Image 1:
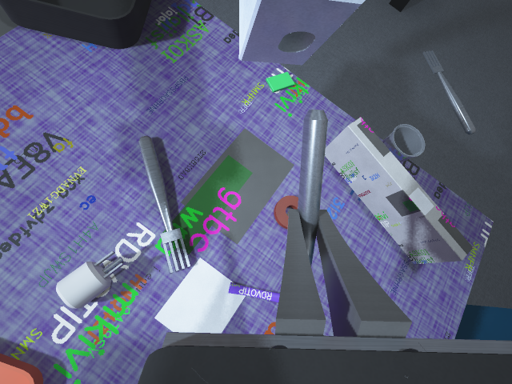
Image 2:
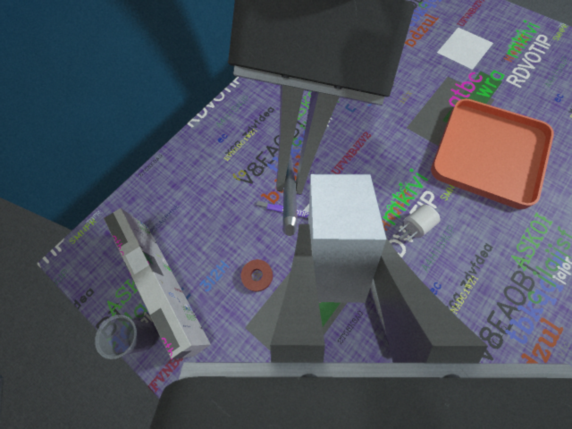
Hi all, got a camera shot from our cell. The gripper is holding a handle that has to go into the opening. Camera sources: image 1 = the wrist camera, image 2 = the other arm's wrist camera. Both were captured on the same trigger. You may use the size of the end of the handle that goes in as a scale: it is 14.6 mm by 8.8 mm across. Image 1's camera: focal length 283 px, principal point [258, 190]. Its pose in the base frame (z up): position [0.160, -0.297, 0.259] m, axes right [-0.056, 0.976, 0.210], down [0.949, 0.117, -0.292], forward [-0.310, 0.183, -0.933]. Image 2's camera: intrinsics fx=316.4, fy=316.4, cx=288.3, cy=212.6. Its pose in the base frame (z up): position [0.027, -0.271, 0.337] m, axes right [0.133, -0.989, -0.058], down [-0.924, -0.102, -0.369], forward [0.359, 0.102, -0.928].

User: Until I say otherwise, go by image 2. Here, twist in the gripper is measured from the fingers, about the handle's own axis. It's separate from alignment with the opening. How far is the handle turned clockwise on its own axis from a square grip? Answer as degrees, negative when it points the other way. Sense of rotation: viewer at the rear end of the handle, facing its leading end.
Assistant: 9

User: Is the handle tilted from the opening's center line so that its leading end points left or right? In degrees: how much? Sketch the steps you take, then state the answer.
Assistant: Leading end at [289, 230]
50 mm back along its center line: [289, 188]
If it were straight, that would be at [291, 176]
The difference has a component of 2.5 px left
At about 1.39 px/mm, that's 2.5 / 1.39 = 1.8 mm
Its rear end leans asin(1.8 / 50) = 2° that way, so its leading end points right
Final answer: right, 2°

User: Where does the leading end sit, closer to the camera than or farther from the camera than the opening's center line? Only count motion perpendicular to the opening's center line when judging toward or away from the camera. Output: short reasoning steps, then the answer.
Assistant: Image 2: leading end at [289, 230], opening at [327, 213]
Image 1: leading end at [316, 109], opening at [295, 42]
Let g be the gap along the axis, d the offset away from image 2's camera, and s the offset to the right in image 2
s ≈ -20.8 mm
In image 2 it looks -7.7 mm out along the axis: 0.72 g - 0.69 d - 0.06 s = -7.7
In image 1 it looks 26.7 mm out along the axis: 0.93 g + 0.35 d - 0.13 s = 26.7
Solving: g = 15.0 mm, d = 28.6 mm
Final answer: farther

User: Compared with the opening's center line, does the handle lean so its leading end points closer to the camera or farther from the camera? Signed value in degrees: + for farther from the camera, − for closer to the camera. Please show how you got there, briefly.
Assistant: Leading end at [289, 230]
50 mm back along its center line: [289, 188]
If it were straight, that would be at [291, 176]
The difference has a component of 10.8 px farther from the camera
At about 1.07 px/mm, that's 10.8 / 1.07 = 10.1 mm
Its rear end leans asin(10.1 / 50) = 12° that way, so its leading end points closer to the camera
Final answer: -12

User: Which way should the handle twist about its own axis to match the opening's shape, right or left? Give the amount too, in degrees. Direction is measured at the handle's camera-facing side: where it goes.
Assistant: left, 2°

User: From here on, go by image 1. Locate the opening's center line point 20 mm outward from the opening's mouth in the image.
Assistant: [294, 106]

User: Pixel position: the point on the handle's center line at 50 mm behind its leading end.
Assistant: [307, 214]

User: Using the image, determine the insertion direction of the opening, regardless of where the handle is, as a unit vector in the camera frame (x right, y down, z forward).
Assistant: [0.01, -1.00, -0.10]

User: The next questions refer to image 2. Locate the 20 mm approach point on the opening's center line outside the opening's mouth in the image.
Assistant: [325, 187]

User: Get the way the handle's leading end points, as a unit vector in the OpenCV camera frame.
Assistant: [0.00, 0.56, -0.83]

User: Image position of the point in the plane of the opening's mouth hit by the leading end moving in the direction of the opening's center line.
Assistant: [289, 250]

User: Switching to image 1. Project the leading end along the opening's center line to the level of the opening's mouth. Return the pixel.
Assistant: [317, 74]
